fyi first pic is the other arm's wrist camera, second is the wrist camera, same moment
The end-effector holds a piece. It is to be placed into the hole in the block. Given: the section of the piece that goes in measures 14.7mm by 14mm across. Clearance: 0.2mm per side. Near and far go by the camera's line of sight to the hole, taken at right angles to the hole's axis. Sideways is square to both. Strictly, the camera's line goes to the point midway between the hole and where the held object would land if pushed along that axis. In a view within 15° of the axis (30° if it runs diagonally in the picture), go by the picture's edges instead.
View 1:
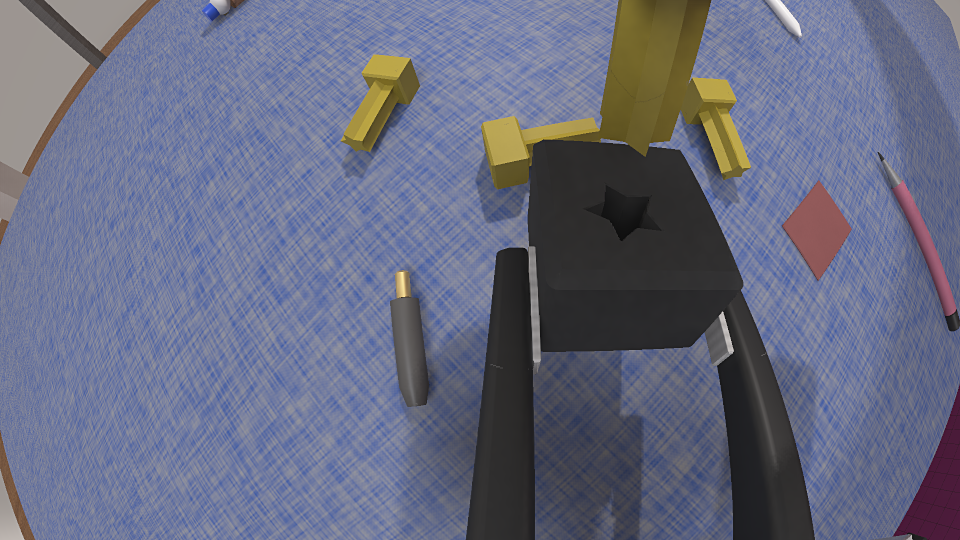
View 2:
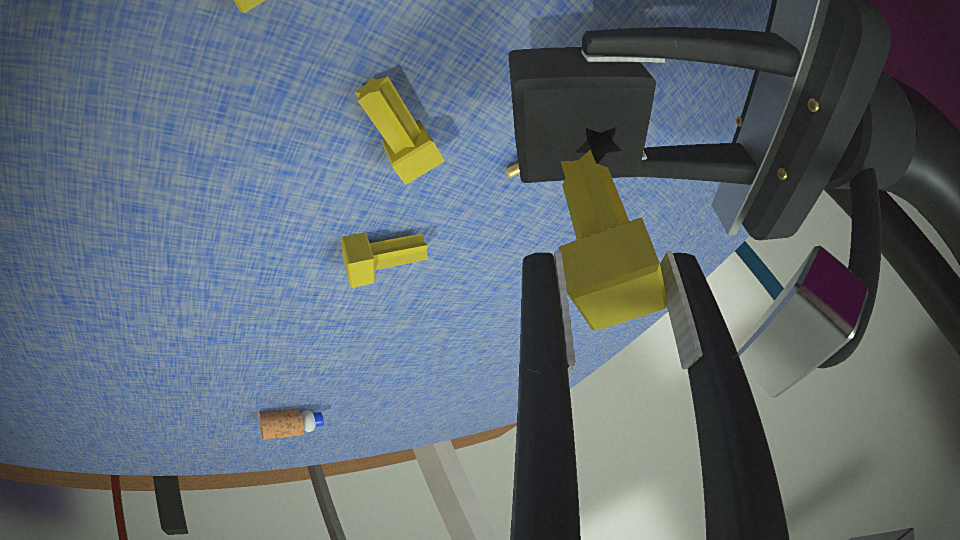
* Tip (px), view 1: (631, 131)
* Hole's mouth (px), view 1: (625, 210)
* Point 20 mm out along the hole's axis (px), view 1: (652, 122)
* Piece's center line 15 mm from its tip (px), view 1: (648, 60)
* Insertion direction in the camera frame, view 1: [0.03, 0.59, 0.81]
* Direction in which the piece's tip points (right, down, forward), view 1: [0.03, 0.57, 0.82]
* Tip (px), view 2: (582, 170)
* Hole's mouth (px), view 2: (599, 144)
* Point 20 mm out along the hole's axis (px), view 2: (615, 186)
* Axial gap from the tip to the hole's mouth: 12.8 mm
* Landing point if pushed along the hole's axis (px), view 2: (574, 145)
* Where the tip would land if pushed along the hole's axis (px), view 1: (617, 182)

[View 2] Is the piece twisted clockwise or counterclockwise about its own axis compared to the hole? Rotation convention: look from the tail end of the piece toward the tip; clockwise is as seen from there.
Counterclockwise

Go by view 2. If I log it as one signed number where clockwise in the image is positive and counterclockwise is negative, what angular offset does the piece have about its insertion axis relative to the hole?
-23°

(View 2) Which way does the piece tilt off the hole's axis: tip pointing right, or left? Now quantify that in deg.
Left, 1°

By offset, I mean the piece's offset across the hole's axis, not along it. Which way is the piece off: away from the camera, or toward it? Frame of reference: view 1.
away

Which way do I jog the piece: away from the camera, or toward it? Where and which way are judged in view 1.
toward
